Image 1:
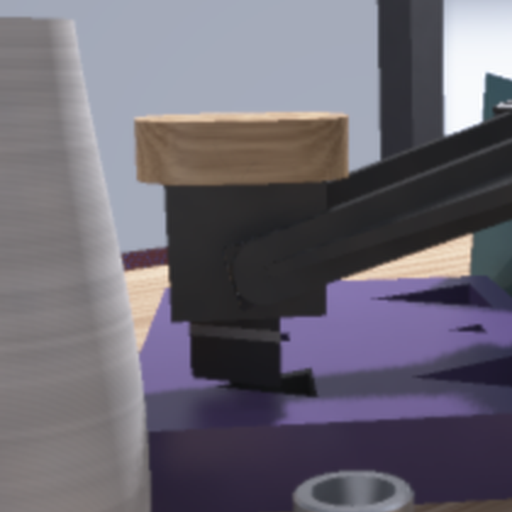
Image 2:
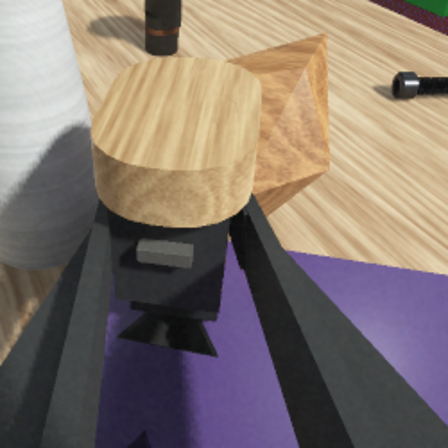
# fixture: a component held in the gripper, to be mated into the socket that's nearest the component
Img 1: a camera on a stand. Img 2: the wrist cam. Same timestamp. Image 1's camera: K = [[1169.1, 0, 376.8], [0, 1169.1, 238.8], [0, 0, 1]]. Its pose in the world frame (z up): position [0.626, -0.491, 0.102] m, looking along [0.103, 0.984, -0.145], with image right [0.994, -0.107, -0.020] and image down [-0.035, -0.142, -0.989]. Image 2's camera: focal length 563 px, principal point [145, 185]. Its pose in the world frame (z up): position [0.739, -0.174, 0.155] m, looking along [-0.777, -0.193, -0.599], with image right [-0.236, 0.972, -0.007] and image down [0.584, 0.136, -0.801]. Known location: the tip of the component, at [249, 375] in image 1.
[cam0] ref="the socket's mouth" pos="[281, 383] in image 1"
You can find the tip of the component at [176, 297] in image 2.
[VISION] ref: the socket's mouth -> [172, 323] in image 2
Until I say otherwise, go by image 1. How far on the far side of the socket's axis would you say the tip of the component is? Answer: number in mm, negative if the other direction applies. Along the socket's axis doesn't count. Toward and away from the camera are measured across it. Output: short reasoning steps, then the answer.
Image 1: leading end at [249, 375], socket at [281, 383]
Image 2: leading end at [176, 297], socket at [172, 323]
Let g be the gap along the axis, d the offset away from image 1's camera, and s the offset to the right in image 1
s ≈ -8.1 mm
In image 1 it looks 2.4 mm out along the axis: 0.96 g + 0.26 d = 2.4
In image 2 it looks 1.1 mm across the axis (right is positive): 0.98 d - 0.18 s = 1.1
Solving: g = 2.6 mm, d = -0.4 mm
Answer: -0.4
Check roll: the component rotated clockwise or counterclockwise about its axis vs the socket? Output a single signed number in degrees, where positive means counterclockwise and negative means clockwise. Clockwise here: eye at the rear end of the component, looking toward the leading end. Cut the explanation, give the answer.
2
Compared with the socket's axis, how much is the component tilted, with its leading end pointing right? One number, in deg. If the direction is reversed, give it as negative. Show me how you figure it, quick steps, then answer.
Leading end at [249, 375]
50 mm back along its center line: [244, 184]
If it were straight, that would be at [242, 183]
The difference has a component of 1.4 px right
At about 3.97 px/mm, that's 1.4 / 3.97 = 0.4 mm
Its rear end leans asin(0.4 / 50) = 0° that way
Answer: 0
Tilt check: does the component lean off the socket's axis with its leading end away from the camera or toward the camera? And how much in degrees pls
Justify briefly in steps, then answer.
If it were straight, the component would be seen about 75° from end-on
It's seen about 75° from end-on
Its rear end leans 75 - 75 = 0°
Answer: 0°
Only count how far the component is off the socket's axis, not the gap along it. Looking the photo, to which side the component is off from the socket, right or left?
Left
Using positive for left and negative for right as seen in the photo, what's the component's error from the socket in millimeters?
+8.1 mm
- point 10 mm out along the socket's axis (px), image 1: [279, 346]
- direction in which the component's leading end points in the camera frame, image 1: [0.01, 0.99, 0.16]
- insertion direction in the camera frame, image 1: [0.02, 0.99, 0.15]
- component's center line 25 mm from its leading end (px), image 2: [178, 237]
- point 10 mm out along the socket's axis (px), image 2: [173, 301]
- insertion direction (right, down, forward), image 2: [0.01, 0.80, 0.60]
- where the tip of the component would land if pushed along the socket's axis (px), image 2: [176, 303]
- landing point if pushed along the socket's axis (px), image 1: [250, 385]
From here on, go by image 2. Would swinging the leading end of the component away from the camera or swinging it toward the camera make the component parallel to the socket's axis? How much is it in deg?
0°
